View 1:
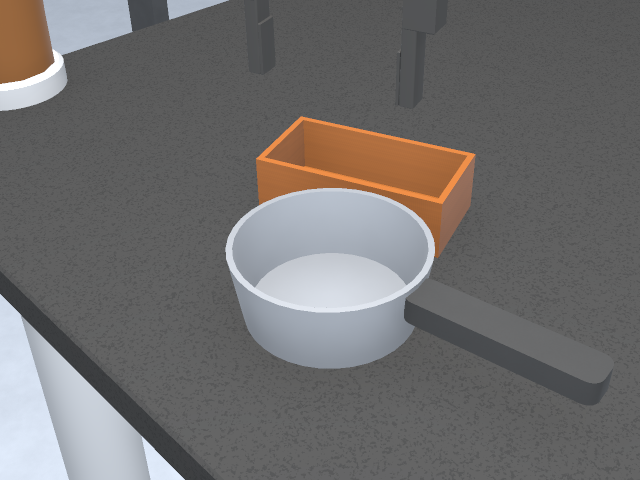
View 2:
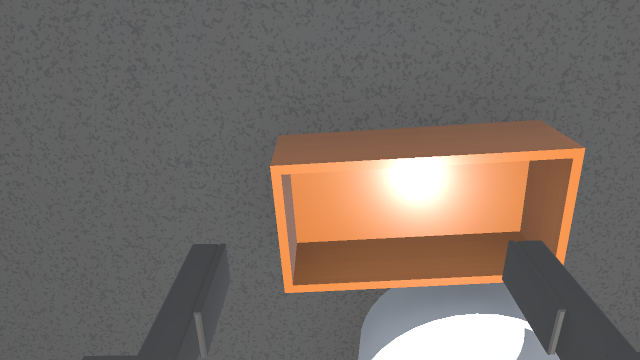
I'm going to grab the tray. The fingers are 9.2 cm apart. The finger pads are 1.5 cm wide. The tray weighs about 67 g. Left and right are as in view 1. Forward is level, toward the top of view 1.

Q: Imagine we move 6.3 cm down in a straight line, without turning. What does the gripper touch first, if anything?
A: Nothing
